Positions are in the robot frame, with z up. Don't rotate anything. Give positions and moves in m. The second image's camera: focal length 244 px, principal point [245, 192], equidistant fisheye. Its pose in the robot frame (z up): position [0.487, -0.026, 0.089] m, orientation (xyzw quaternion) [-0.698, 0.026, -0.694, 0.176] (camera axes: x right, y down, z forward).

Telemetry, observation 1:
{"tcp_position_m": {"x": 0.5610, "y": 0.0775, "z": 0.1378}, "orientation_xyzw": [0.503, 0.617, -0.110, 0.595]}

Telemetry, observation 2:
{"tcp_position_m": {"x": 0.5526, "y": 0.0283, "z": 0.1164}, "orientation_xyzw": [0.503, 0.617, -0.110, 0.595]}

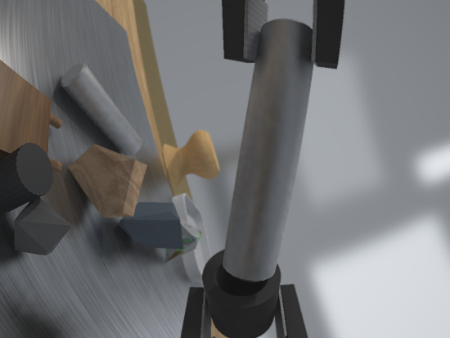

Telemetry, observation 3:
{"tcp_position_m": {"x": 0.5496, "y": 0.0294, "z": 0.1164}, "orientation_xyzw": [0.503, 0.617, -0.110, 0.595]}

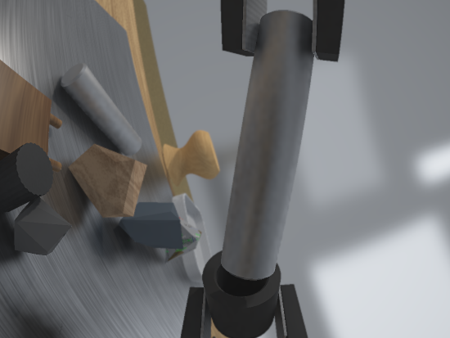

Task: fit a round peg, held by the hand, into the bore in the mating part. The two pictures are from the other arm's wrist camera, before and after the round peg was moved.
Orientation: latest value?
[0.503, 0.617, -0.110, 0.595]
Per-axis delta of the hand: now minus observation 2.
{"x": -0.0030, "y": 0.0011, "z": 0.0000}
